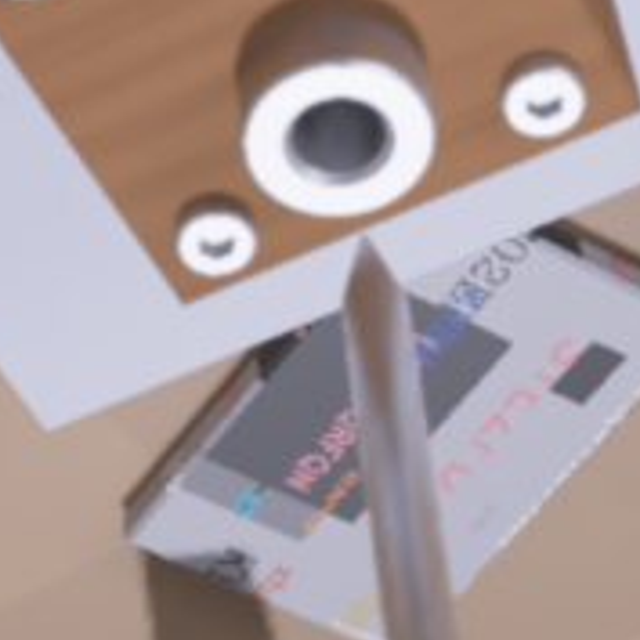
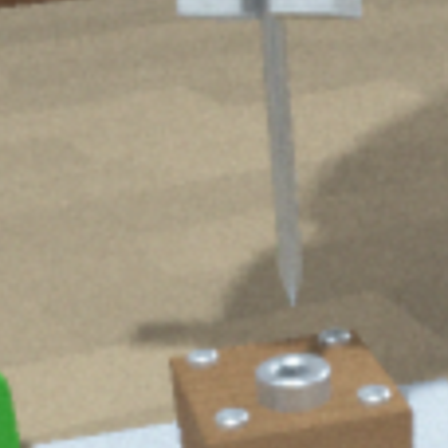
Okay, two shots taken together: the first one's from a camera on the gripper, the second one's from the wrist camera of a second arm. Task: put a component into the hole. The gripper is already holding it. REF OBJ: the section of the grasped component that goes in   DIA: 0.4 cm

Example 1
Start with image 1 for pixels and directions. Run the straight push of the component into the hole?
Yes. It's lined up and straight, so push it straight in.
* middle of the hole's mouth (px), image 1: (339, 141)
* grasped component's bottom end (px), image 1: (364, 238)
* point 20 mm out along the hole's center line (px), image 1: (363, 344)
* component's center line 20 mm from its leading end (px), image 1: (396, 463)
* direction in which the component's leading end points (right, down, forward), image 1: [-0.02, -0.52, 0.85]
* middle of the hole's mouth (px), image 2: (292, 368)
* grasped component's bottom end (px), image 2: (293, 306)
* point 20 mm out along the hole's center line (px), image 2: (283, 257)
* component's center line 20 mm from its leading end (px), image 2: (284, 191)
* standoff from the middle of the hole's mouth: 11.1 mm
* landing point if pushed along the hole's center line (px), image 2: (297, 366)
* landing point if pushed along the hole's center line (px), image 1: (350, 131)
